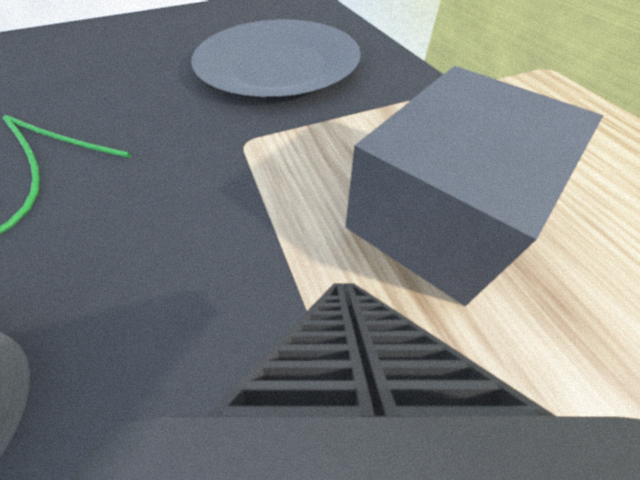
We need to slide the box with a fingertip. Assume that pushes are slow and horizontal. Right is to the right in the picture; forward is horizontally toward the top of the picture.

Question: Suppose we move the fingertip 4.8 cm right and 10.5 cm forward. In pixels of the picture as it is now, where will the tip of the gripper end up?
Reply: (410, 146)

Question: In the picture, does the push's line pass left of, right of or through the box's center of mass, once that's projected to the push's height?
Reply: Left of it

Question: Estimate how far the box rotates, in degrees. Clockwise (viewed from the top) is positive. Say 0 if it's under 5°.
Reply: 20

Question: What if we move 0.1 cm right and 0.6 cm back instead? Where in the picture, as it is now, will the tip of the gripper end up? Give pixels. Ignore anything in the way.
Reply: (345, 311)

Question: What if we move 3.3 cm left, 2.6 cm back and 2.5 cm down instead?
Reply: (271, 373)

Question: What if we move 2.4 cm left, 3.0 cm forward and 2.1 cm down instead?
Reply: (296, 263)

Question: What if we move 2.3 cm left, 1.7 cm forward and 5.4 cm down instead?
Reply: (300, 308)
